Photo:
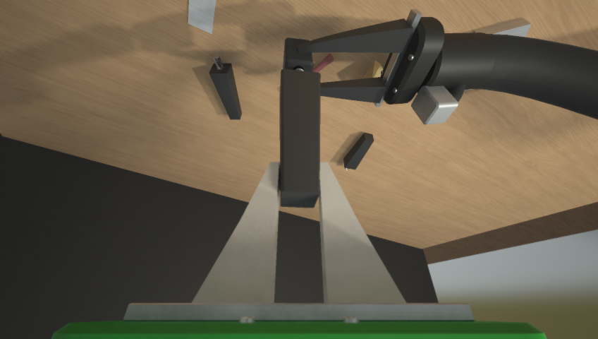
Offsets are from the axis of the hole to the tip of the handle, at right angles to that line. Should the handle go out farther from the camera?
Yes

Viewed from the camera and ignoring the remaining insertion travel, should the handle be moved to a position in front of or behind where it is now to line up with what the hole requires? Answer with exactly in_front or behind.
behind

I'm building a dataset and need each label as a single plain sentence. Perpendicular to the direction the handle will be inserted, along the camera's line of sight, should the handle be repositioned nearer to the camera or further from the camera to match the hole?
It should be repositioned further from the camera.

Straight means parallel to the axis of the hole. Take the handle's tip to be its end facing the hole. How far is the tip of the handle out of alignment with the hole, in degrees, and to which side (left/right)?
3 degrees, right

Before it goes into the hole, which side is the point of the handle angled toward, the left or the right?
It's angled toward the right.

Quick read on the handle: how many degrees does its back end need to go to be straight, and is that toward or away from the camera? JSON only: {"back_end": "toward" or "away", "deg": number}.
{"back_end": "toward", "deg": 2}
